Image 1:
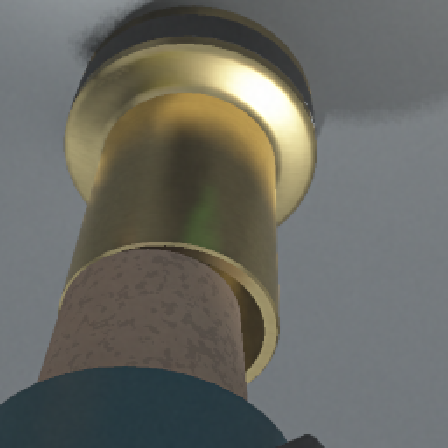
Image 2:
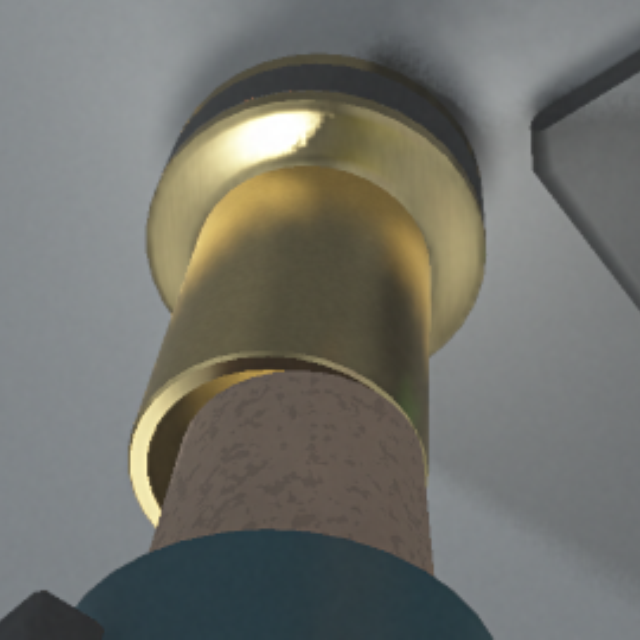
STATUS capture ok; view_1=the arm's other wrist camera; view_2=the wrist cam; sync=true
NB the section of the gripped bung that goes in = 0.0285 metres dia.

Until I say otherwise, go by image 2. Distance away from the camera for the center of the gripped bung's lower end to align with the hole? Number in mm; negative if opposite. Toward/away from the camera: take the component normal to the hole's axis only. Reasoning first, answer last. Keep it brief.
Image 2: leading end at x=302, y=466, hole at x=277, y=476
Image 1: leading end at x=151, y=319, hole at x=168, y=329
Let g be the gap along the axis, d the offset away from image 2's camera, and s the offset to the right in image 2
s ≈ 2.6 mm
In image 2 it looks -1.4 mm out along the axis: 0.7 g + 0.72 d - 0.01 s = -1.4
In image 1 it looks -2.7 mm across the axis (right is positive): 0.97 d + 0.23 s = -2.7
Solving: g = 1.5 mm, d = -3.4 mm
Final answer: 3.4
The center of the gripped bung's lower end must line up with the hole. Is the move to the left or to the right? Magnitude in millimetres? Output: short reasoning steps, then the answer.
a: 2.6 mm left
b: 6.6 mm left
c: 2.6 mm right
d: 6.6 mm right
Leading end at x=302, y=466, hole at x=277, y=476
Gap along the axis ≈ 1.6 mm
Pushed straight in, it lands at x=303, y=456
Its miss has a component of 23.3 px to the right
Scale that way ≈ 9.05 px/mm
Offset = 23.3 / 9.05 = 2.6 mm
Final answer: a
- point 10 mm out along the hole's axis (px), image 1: x=161, y=384
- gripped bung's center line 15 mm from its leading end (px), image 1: x=141, y=404
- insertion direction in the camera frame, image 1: [0.04, -0.45, 0.89]
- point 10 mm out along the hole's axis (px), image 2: x=264, y=546
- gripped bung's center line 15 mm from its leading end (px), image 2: x=290, y=581
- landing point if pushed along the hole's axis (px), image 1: x=152, y=311
